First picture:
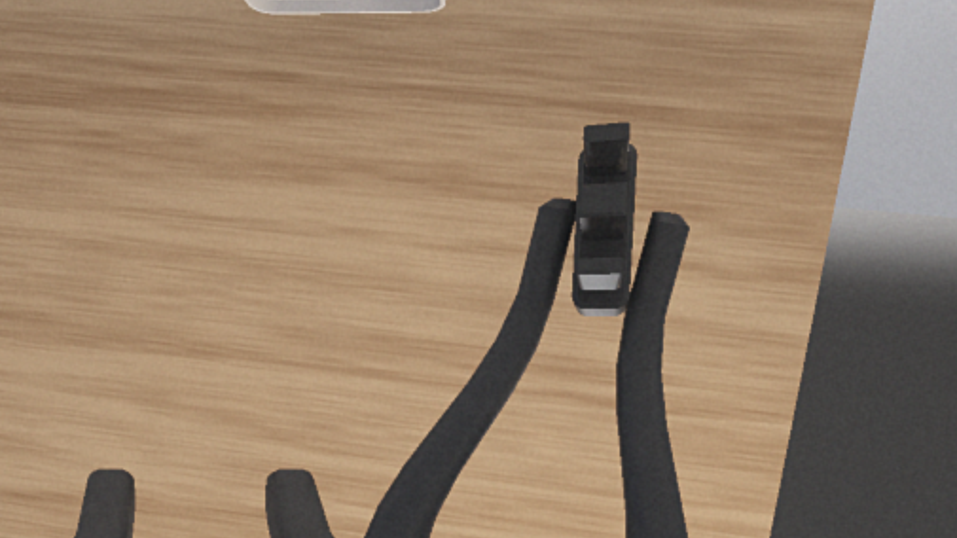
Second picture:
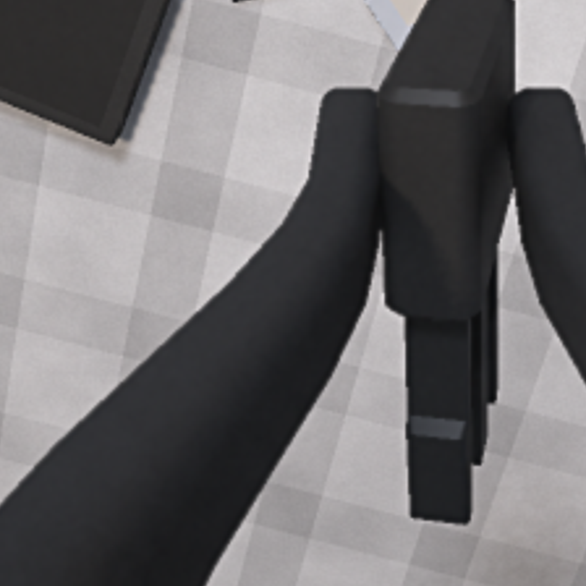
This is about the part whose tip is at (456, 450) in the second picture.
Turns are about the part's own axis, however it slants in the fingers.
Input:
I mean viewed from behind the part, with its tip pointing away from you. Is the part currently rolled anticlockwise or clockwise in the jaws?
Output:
clockwise
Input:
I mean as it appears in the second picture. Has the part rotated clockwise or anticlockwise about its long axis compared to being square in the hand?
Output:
clockwise
